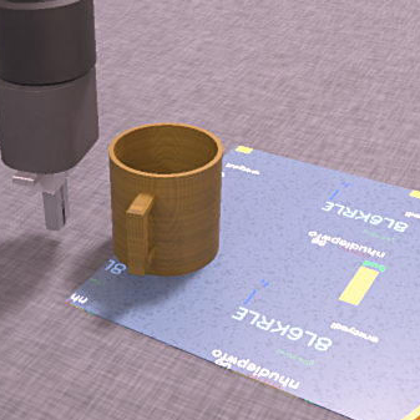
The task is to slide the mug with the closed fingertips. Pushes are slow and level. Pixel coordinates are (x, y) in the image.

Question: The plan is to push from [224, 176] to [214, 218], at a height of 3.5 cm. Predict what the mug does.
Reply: It slides, and turns clockwise by about 45° (seen from above).
